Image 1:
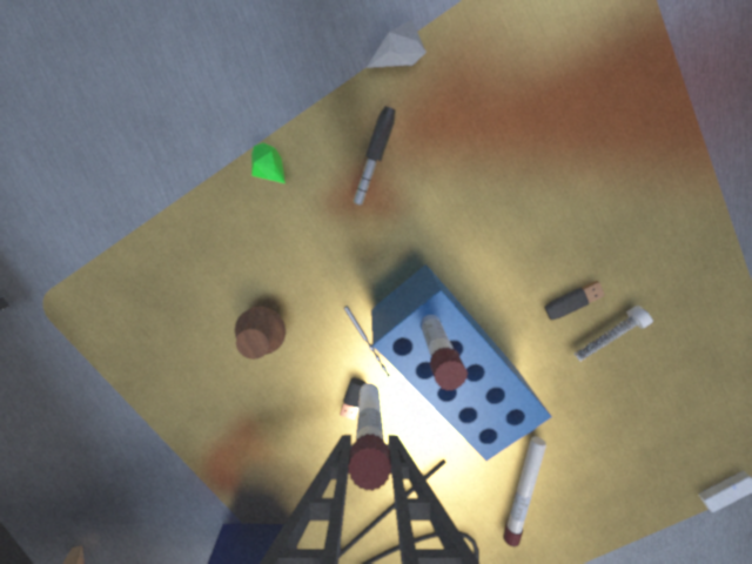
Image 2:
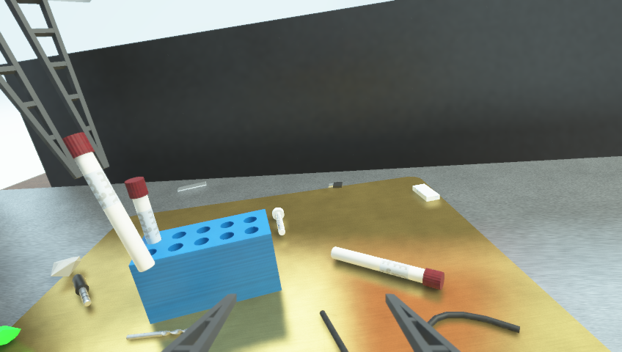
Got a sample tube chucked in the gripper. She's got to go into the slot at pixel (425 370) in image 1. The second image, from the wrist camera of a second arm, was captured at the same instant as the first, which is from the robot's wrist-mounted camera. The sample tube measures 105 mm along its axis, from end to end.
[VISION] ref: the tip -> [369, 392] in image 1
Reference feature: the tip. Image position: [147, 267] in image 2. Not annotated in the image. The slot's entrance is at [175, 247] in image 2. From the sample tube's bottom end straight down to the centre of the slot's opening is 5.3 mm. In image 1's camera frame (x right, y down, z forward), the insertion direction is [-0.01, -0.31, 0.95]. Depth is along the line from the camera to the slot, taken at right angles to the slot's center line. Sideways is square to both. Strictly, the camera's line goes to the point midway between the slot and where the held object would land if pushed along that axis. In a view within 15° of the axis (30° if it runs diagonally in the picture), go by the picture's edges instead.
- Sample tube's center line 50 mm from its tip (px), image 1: [369, 418]
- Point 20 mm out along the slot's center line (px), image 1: [430, 388]
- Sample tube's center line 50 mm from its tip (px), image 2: [113, 208]
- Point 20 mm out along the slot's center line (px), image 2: [169, 226]
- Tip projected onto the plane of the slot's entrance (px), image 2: [149, 273]
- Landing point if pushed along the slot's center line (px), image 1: [369, 387]
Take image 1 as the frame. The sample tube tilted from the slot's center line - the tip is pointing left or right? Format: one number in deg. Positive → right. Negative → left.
-2
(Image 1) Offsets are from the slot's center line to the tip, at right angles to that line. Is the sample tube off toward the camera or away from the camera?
away from the camera
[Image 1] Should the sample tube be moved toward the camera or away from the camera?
toward the camera
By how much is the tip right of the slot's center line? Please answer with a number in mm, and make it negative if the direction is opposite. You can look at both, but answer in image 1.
-35.1
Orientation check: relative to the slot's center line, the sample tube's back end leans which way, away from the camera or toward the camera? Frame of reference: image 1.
Toward
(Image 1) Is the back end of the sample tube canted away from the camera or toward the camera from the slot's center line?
Toward
